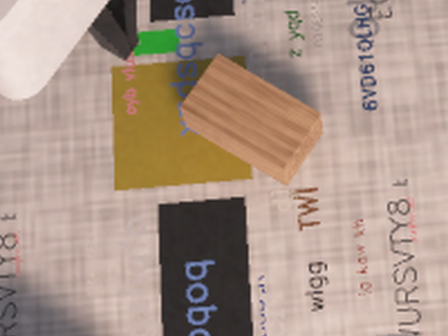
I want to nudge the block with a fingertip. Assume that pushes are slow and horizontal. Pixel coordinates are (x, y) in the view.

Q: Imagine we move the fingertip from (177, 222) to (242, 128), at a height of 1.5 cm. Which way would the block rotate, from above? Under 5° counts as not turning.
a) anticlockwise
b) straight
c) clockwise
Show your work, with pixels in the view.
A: In the view, it goes mostly up.
The center of mass is at (252, 119).
The push's line passes through the center of mass.
Pushing up, through the center of mass, slides it with almost no turn.
Answer: b
